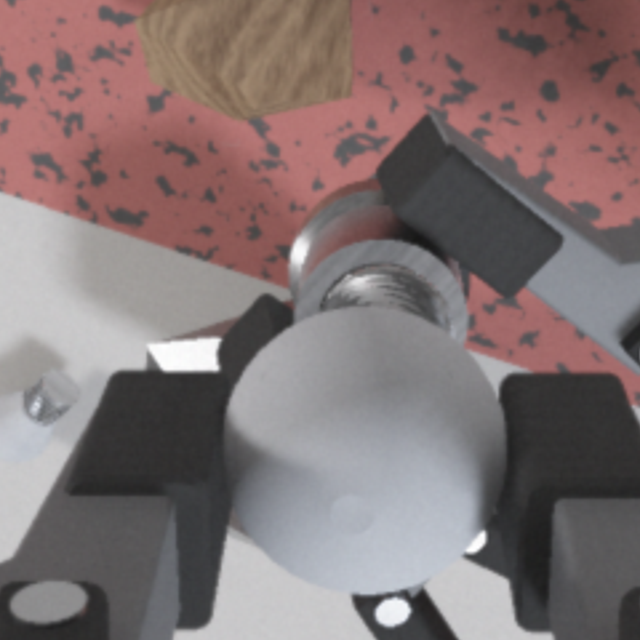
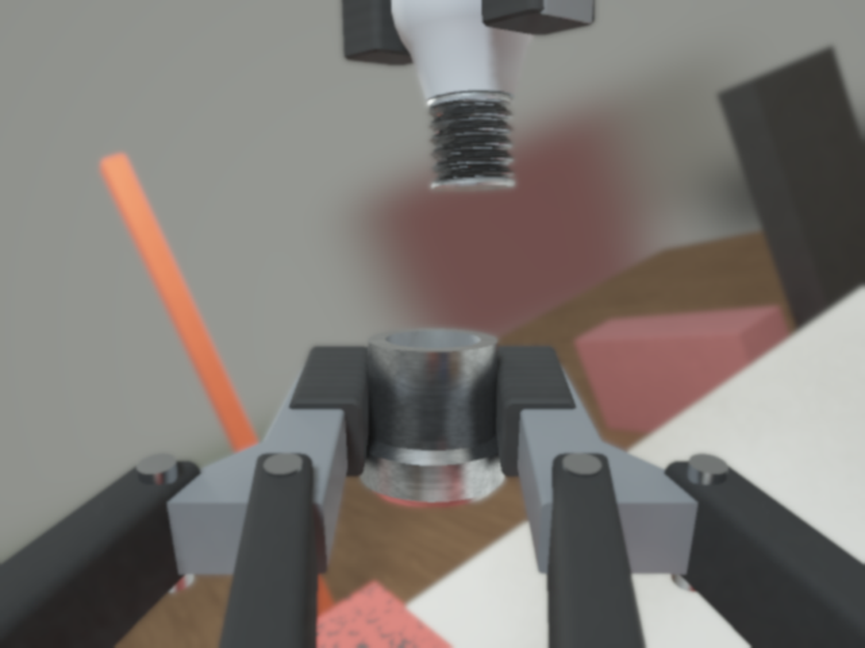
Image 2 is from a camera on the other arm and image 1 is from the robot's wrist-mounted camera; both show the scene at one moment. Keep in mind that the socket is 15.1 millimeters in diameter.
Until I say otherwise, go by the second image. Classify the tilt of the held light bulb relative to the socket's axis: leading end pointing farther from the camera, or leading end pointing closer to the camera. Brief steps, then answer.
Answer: If it were straight, the held light bulb would be seen about 91° from end-on
It's seen about 94° from end-on
Its back end leans 94 - 91 = 3° farther from the camera, so its leading end points closer to the camera
So: closer
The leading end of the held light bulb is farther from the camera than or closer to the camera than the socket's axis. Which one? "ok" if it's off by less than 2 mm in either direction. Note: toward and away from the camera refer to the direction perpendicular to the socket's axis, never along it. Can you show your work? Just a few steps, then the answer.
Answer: The second image: leading end at (473, 188), socket at (432, 338)
The first image: leading end at (386, 327), socket at (381, 322)
Let g be the gap along the axis, d the offset away from the second image's camera, and s the offset to the right in the second image
s ≈ 6.2 mm
In the second image it looks 24.2 mm out along the axis: 0.98 g + 0.18 d = 24.2
In the first image it looks 0.5 mm out along the axis: 0.35 g - 0.66 d - 0.67 s = 0.5
Solving: g = 23.7 mm, d = 5.5 mm
So: farther
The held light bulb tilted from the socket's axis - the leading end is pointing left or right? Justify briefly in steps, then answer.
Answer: Leading end at (473, 188)
20 mm back along its center line: (468, 60)
If it were straight, that would be at (475, 58)
The difference has a component of 6.2 px left
At about 6.38 px/mm, that's 6.2 / 6.38 = 1.0 mm
Its back end leans asin(1.0 / 20) = 3° that way, so its leading end points right
So: right
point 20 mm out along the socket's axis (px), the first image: (382, 388)
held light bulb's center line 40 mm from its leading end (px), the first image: (353, 510)
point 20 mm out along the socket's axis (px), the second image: (433, 211)
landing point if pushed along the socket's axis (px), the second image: (471, 333)
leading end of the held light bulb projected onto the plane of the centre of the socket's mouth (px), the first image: (384, 257)
